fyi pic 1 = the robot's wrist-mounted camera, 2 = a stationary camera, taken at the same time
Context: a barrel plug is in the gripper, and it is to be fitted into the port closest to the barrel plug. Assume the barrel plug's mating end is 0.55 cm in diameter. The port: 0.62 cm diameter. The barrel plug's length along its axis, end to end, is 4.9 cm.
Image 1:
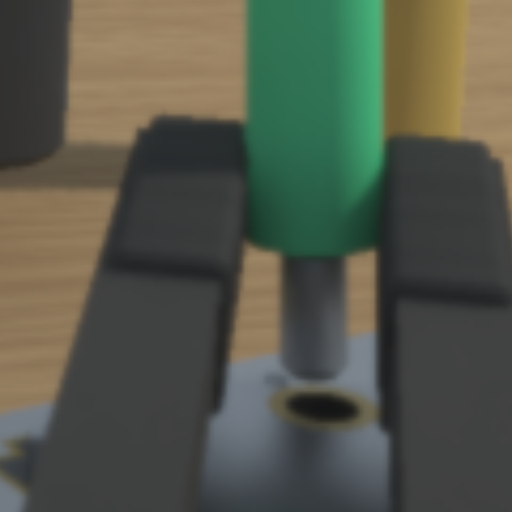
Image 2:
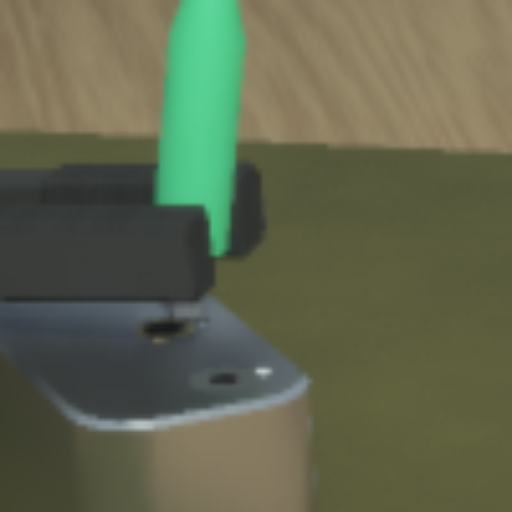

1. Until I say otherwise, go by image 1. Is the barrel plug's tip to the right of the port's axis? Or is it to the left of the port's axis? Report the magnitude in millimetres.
0.9 mm left
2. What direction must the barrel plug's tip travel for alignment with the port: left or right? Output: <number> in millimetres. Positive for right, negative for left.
0.9
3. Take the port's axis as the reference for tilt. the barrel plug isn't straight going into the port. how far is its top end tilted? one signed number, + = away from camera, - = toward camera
+7°
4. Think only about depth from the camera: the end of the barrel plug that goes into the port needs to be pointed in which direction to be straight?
Away from the camera
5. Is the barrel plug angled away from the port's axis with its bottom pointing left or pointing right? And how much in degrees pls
4° right
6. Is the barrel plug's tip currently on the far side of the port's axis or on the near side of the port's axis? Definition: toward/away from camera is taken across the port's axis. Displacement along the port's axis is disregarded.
Far side
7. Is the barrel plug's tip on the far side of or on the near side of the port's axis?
Far side
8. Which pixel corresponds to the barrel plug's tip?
(313, 375)
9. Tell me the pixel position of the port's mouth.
(322, 407)
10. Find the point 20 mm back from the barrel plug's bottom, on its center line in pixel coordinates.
(313, 134)
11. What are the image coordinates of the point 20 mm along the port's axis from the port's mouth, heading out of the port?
(338, 171)
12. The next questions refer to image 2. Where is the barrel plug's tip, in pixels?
(183, 317)
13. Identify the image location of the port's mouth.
(165, 328)
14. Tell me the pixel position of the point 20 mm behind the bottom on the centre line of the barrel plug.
(194, 185)
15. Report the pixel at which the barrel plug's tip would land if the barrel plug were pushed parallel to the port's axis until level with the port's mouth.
(184, 327)
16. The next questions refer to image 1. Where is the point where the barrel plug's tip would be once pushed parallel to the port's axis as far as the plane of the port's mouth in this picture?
(312, 394)
